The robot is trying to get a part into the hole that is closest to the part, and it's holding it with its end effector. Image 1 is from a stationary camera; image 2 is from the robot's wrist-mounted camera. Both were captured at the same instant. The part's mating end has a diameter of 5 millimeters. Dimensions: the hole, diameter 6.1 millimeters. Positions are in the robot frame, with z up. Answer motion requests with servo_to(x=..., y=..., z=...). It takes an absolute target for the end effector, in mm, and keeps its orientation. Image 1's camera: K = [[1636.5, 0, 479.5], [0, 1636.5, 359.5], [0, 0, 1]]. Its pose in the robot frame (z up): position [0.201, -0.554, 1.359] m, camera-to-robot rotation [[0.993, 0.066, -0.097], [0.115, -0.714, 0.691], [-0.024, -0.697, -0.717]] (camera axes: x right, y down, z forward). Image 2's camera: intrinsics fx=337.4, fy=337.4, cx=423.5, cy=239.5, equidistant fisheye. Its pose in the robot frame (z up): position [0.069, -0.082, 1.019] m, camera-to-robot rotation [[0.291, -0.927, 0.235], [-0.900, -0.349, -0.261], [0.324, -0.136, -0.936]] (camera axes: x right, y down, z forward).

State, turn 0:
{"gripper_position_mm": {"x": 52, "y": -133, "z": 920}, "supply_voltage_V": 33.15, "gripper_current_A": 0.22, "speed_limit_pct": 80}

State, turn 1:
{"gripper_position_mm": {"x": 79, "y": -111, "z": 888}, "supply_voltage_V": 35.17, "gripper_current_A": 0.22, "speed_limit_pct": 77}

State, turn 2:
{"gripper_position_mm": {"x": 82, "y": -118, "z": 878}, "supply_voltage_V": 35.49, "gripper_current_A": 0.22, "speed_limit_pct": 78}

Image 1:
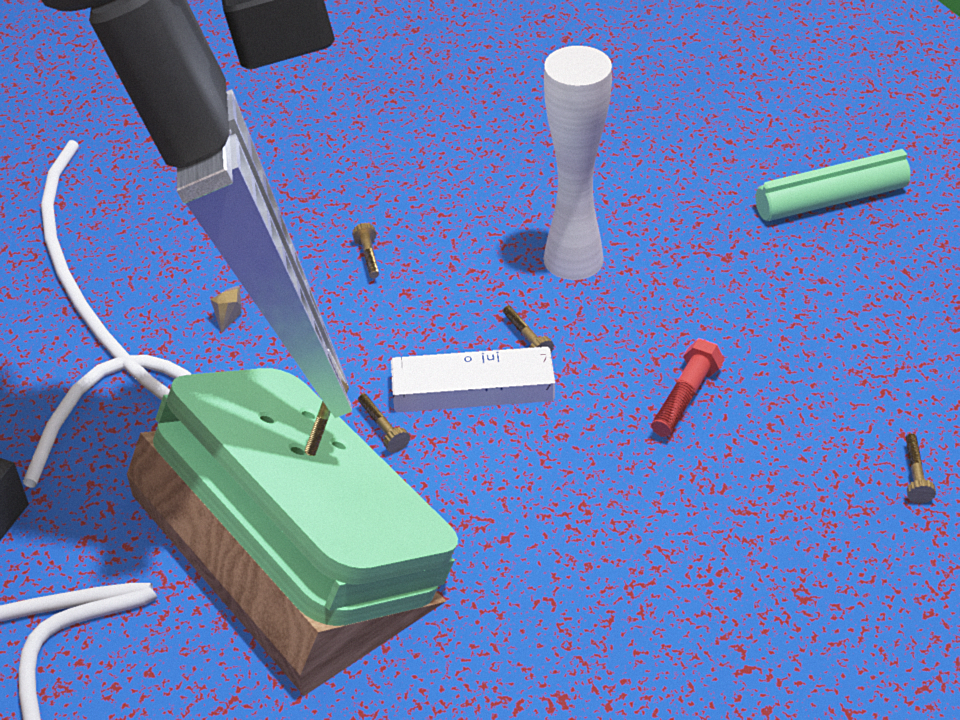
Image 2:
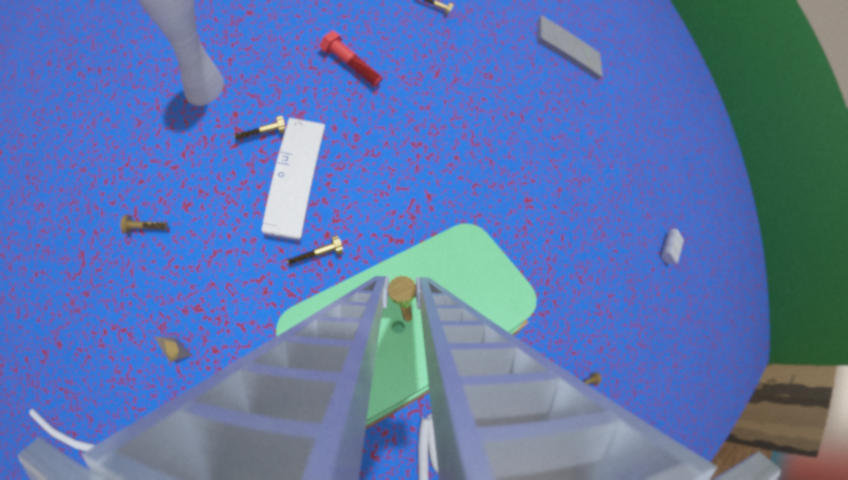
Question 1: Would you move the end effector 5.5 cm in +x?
servo_to(x=137, y=-118, z=878)
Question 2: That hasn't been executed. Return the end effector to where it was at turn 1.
servo_to(x=79, y=-111, z=888)
